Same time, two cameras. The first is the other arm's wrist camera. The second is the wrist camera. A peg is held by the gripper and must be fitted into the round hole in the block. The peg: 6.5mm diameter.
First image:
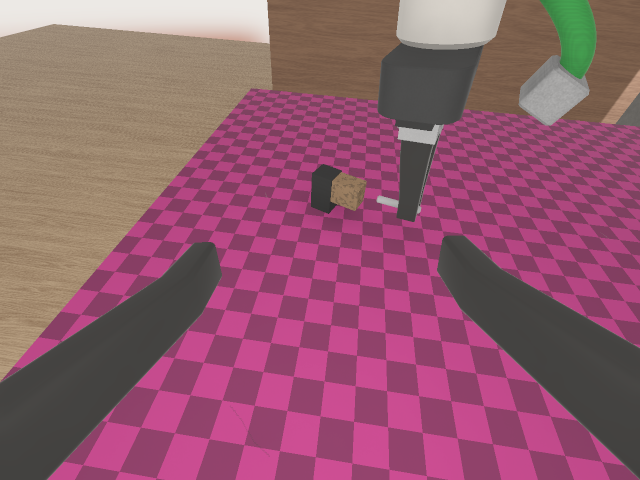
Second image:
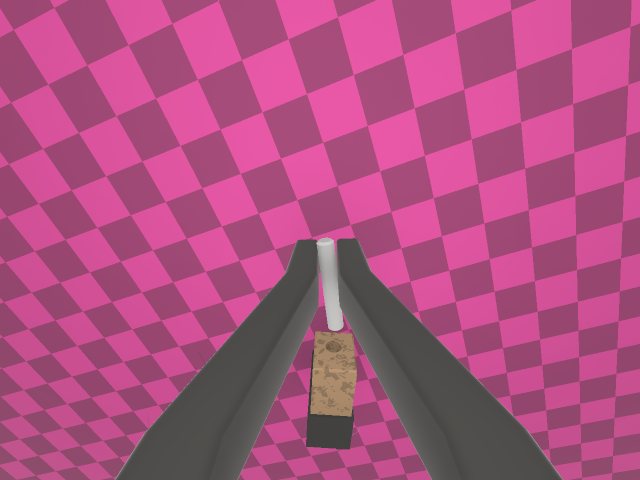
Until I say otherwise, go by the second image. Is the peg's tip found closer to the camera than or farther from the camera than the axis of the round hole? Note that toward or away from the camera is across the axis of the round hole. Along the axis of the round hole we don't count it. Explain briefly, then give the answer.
The second image: leading end at [336, 327], round hole at [333, 346]
The first image: leading end at [377, 198], round hole at [361, 197]
Let g be the gap along the axis, d the offset away from the second image's camera, and s the offset to the right in the second image
s ≈ 0.4 mm
In the second image it looks 7.7 mm out along the axis: 0.73 g + 0.68 d = 7.7
In the first image it looks -4.1 mm across the axis (down is positive): 0.84 d + 0.55 s = -4.1
Solving: g = 15.3 mm, d = -5.1 mm
=> Closer

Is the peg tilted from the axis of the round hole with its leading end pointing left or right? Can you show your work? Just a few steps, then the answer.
Leading end at [336, 327]
30 mm back along its center line: [327, 262]
If it were straight, that would be at [341, 263]
The difference has a component of 14.0 px left
At about 2.64 px/mm, that's 14.0 / 2.64 = 5.3 mm
Its tail end leans asin(5.3 / 30) = 10° that way, so its leading end points right
=> Right

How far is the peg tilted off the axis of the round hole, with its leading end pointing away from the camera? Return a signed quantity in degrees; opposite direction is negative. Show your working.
Leading end at [336, 327]
30 mm back along its center line: [327, 262]
If it were straight, that would be at [341, 263]
The difference has a component of 0.4 px farther from the camera
At about 1.2 px/mm, that's 0.4 / 1.2 = 0.3 mm
Its tail end leans asin(0.3 / 30) = 1° that way, so its leading end points closer to the camera
=> -1
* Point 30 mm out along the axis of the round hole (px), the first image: [391, 208]
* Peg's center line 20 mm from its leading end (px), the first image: [398, 204]
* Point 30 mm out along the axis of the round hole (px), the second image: [338, 290]
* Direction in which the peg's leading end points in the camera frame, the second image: [0.12, 0.93, 0.35]
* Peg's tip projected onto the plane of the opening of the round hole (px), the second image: [333, 355]
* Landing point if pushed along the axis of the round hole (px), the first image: [361, 192]

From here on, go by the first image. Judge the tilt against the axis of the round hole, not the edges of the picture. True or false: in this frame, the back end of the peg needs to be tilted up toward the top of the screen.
False

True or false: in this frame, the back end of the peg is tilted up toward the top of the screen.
True
